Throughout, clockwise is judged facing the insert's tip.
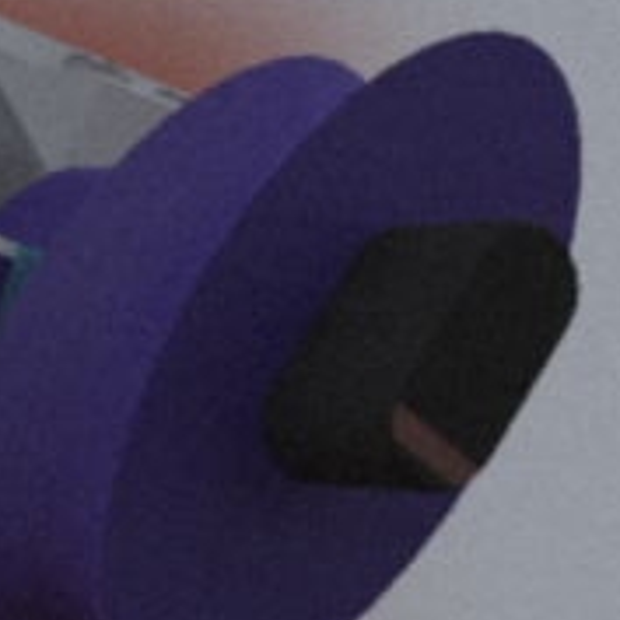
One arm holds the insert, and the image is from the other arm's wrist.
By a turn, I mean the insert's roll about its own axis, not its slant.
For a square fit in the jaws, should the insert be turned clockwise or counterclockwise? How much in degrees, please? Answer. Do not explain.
counterclockwise, 19 degrees
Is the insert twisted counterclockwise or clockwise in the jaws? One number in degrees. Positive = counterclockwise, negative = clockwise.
-19
